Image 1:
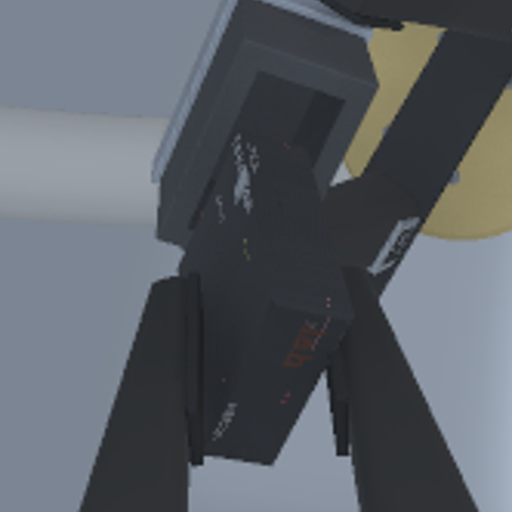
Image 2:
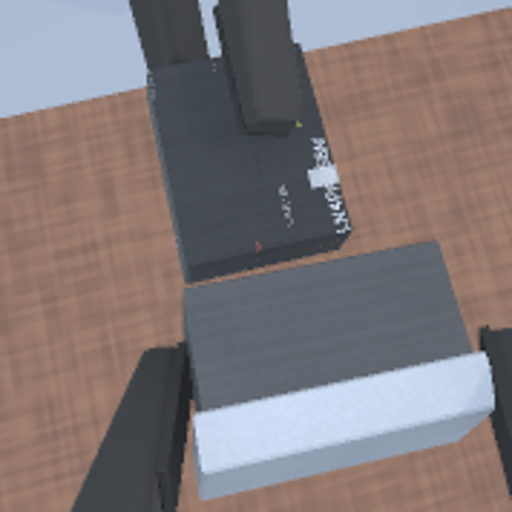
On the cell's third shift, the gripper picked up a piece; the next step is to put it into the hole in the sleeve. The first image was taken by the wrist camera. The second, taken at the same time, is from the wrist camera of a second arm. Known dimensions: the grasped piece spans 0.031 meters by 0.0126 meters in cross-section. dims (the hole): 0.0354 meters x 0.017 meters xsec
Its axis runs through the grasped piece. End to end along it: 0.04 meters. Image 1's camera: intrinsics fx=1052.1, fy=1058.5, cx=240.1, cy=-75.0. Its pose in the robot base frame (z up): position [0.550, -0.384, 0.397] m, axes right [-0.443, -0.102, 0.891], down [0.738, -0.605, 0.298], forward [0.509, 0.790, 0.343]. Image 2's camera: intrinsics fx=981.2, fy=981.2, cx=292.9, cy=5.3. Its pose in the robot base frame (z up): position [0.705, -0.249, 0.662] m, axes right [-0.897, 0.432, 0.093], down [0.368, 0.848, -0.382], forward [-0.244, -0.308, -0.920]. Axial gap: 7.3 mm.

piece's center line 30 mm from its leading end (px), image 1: [263, 337]
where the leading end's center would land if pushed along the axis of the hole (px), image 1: [239, 182]
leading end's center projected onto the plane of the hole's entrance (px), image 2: [276, 298]
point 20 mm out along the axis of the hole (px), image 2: [281, 185]
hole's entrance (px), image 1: [264, 165]
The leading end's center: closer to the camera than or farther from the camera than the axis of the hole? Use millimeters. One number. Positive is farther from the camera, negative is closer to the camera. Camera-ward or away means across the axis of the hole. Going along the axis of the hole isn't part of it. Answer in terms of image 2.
2
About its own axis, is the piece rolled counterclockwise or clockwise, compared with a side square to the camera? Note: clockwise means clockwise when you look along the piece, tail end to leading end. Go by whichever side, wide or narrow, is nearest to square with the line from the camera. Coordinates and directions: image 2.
counterclockwise
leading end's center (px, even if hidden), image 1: [240, 206]
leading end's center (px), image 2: [268, 259]
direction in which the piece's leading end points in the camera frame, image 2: [0.25, 0.87, -0.42]
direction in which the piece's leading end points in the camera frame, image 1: [-0.12, -0.42, 0.90]
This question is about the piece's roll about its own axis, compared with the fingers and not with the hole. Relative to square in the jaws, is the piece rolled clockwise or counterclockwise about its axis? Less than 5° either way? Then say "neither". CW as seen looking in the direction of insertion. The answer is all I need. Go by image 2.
clockwise
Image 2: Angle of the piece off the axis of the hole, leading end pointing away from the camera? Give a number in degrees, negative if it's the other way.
7
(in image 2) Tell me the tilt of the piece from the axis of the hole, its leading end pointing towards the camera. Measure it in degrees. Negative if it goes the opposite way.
-7
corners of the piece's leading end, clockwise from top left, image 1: [241, 132], [300, 147], [239, 275], [182, 262]
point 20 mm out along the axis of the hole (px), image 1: [271, 233]
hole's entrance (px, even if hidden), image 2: [305, 287]
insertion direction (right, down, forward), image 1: [-0.03, -0.35, 0.94]
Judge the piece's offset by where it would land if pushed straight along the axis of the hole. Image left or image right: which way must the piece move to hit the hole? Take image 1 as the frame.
Image right
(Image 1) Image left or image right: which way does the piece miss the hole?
Image left
